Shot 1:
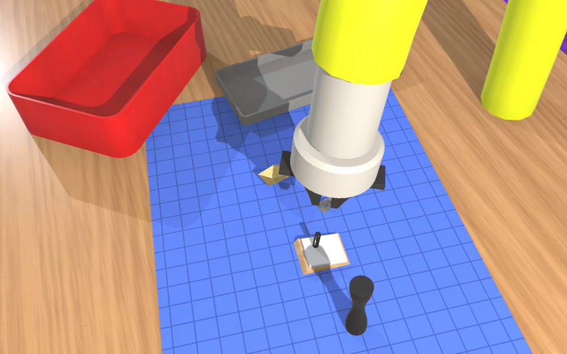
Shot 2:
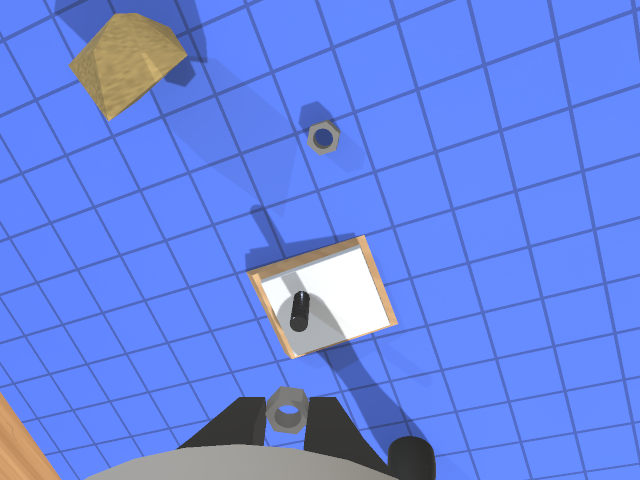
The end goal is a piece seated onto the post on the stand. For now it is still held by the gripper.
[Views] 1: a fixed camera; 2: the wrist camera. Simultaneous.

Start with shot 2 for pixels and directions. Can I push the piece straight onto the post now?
Yes. It's lined up and straight, so push it straight on.
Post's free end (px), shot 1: [318, 233]
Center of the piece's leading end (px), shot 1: [324, 208]
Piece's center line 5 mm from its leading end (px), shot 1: [324, 204]
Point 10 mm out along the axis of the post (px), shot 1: [319, 227]
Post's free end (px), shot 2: [298, 324]
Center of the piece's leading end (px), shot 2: [289, 402]
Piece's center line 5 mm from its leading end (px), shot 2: [287, 416]
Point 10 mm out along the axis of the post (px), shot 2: [296, 340]
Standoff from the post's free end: 39.3 mm
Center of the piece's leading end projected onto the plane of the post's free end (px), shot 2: [298, 324]
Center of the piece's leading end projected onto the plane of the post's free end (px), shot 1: [318, 233]
